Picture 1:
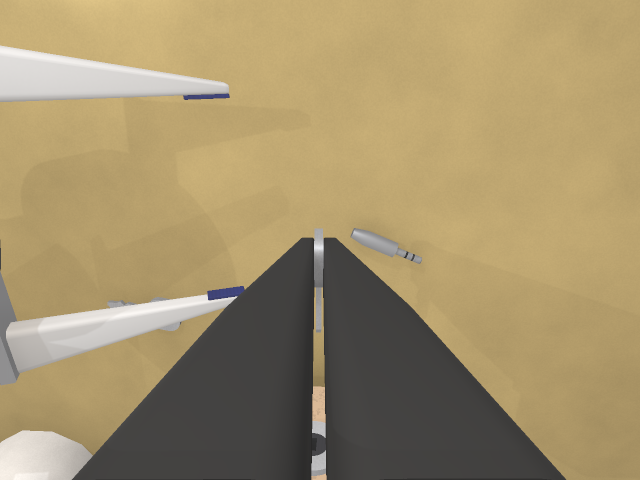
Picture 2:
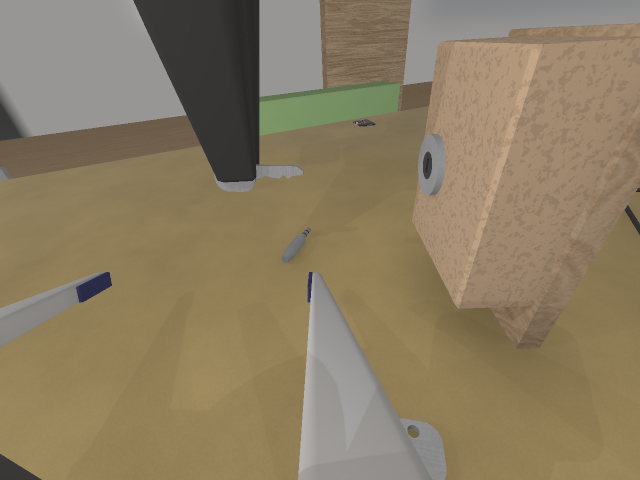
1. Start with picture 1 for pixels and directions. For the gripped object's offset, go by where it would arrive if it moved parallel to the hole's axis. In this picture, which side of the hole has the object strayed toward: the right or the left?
It has strayed toward the right.
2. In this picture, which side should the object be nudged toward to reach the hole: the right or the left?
It should be nudged toward the left.
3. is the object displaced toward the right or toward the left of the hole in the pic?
toward the right
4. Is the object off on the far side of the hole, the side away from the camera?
Yes
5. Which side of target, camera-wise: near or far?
Far.
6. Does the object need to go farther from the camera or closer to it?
Closer to the camera, by 0.9 mm.
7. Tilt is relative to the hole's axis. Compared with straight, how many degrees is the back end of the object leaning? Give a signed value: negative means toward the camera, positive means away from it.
-3°
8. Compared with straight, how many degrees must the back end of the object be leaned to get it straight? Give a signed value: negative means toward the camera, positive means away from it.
+3°
